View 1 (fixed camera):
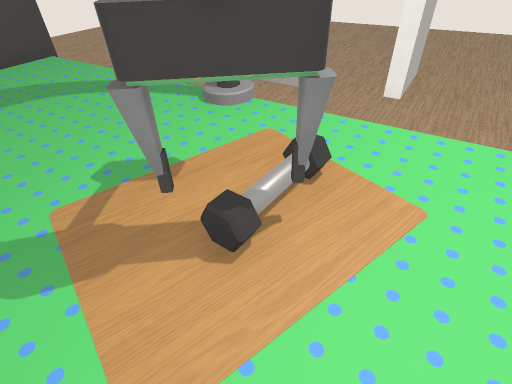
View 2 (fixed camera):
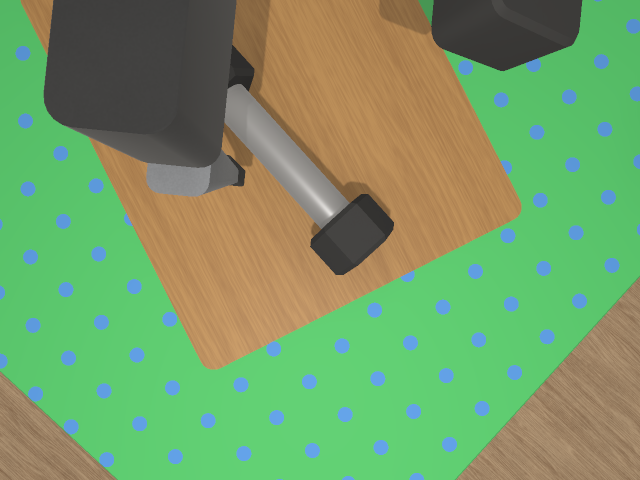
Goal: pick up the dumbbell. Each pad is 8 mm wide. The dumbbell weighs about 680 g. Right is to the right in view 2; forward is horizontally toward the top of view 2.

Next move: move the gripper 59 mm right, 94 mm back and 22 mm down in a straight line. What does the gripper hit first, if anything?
Nothing
